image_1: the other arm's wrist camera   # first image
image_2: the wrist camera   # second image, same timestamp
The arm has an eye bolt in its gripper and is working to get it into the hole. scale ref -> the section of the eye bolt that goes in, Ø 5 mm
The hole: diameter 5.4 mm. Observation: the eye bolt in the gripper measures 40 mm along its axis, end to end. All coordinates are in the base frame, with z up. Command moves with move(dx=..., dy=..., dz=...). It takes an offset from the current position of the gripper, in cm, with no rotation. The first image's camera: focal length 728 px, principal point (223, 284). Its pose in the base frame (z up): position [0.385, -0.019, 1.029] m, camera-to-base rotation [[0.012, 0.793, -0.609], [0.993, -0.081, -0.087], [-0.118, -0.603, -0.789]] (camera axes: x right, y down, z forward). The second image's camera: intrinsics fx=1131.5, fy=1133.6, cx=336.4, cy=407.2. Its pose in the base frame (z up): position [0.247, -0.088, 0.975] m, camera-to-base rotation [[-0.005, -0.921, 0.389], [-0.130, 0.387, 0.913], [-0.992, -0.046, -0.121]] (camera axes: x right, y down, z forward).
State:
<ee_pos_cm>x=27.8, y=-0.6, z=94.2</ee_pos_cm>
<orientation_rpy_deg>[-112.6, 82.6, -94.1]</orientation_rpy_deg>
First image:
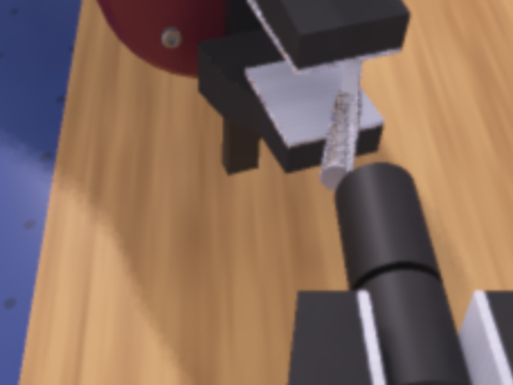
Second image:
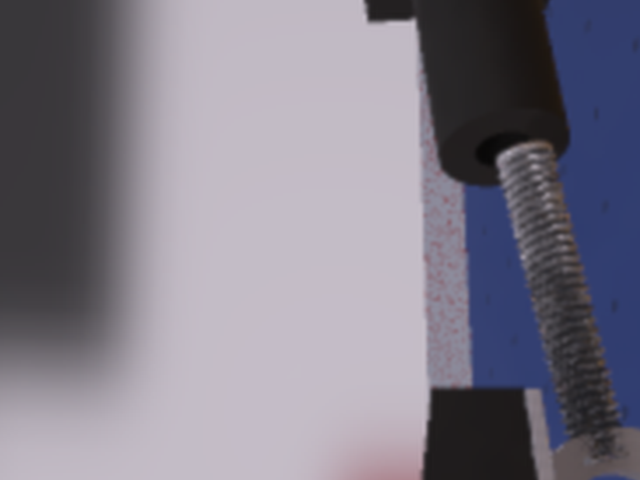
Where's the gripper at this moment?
x=27.8, y=-0.6, z=94.2
